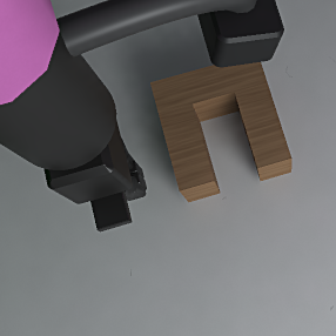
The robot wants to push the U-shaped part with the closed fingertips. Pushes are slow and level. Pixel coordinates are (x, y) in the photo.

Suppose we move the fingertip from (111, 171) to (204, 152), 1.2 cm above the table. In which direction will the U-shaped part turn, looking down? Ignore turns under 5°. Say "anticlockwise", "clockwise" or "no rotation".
anticlockwise
